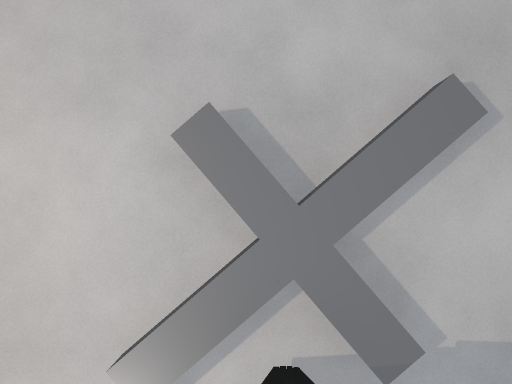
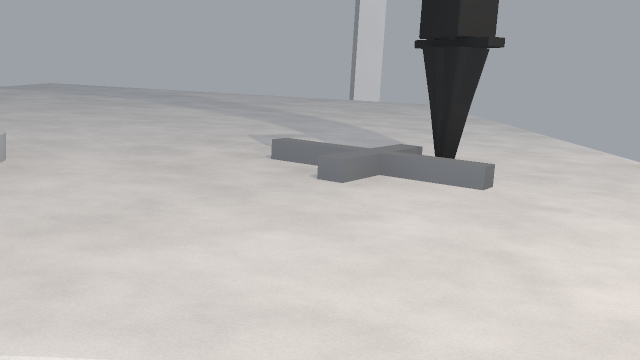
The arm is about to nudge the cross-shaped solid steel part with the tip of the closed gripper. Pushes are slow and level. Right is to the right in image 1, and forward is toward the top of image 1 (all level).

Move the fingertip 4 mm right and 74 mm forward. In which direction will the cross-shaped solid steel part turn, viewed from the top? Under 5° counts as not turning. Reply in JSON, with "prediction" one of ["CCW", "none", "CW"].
{"prediction": "none"}

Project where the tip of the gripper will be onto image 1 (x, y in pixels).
[295, 178]

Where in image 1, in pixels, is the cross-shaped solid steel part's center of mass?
[294, 240]

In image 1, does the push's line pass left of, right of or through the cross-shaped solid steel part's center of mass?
Through it
